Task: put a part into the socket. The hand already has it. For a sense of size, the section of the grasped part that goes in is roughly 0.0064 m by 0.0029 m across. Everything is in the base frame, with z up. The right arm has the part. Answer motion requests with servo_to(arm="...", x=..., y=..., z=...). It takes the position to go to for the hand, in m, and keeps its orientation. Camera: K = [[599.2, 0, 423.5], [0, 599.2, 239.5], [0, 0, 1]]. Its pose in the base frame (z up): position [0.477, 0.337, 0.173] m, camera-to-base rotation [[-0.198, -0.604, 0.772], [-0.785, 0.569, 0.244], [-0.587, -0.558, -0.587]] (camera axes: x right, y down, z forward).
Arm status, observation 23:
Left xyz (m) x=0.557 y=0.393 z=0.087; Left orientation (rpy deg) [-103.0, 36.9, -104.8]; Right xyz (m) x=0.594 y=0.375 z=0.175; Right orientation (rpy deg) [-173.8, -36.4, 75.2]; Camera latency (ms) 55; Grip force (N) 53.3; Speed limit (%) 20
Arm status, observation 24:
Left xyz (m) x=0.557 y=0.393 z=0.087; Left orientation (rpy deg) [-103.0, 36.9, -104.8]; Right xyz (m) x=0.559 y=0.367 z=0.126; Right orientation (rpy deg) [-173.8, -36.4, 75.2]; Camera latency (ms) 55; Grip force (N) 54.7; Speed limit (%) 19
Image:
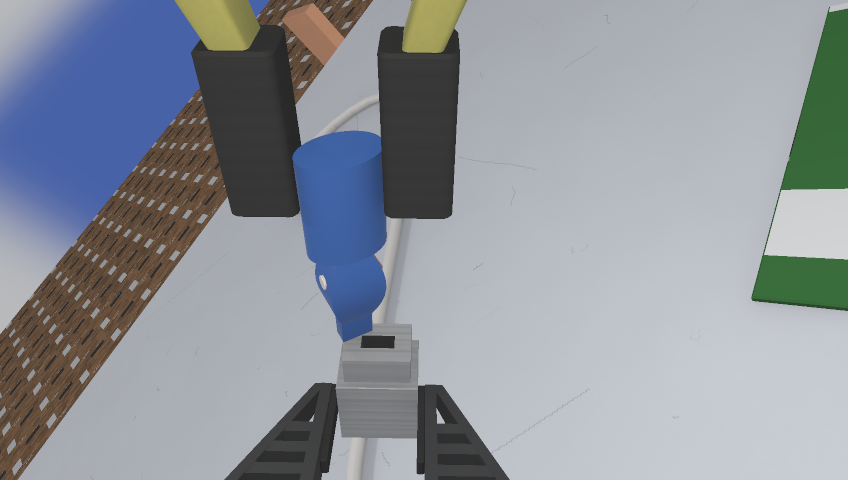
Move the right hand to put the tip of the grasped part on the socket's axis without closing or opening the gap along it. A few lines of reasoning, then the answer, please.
Now at x=0.559 y=0.367 z=0.126
Move by x=-0.002 y=-0.003 z=-0.003
x: 0.559 - 0.002 = 0.557
y: 0.367 - 0.003 = 0.364
z: 0.126 - 0.003 = 0.123
Final answer: servo_to(arm="right", x=0.557, y=0.364, z=0.123)
